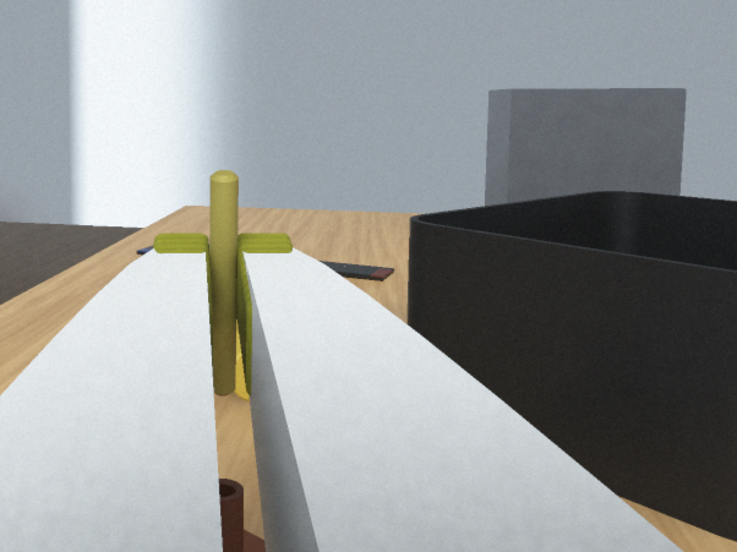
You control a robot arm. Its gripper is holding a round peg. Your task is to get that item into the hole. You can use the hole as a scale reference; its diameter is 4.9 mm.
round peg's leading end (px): (222, 391)
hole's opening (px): (221, 489)
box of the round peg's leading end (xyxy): [213, 386, 231, 396]
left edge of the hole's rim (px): (207, 488)
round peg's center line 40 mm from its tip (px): (224, 173)
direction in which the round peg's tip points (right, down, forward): [0.01, 0.95, 0.31]
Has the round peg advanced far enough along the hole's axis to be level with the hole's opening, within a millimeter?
no
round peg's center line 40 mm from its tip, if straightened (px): (223, 162)
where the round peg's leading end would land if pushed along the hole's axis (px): (221, 489)
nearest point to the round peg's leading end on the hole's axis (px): (221, 390)
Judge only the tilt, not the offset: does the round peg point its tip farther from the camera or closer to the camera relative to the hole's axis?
farther
